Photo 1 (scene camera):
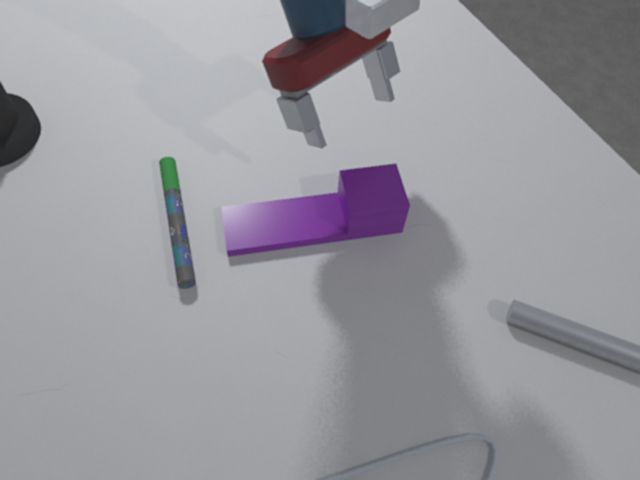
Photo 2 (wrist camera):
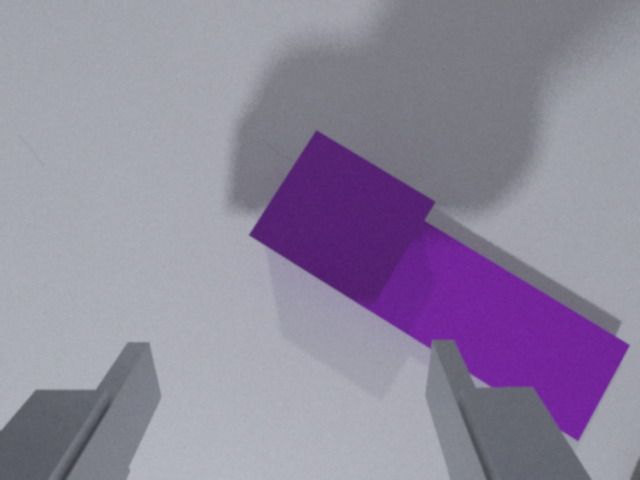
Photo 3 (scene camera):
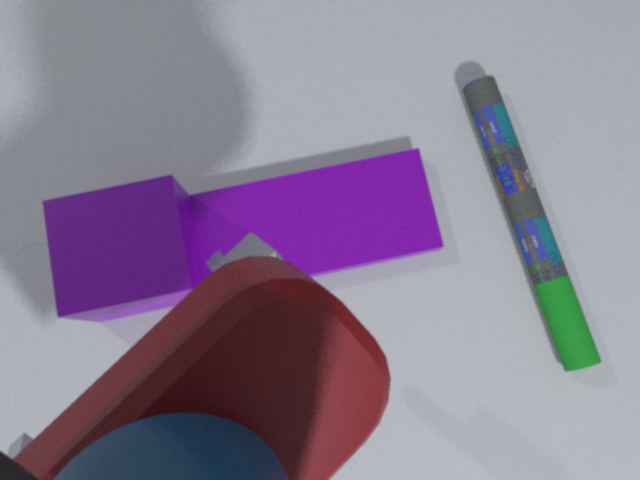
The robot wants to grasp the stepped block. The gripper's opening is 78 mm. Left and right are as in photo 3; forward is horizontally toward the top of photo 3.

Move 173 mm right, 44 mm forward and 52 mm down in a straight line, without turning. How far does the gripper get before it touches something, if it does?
All the way
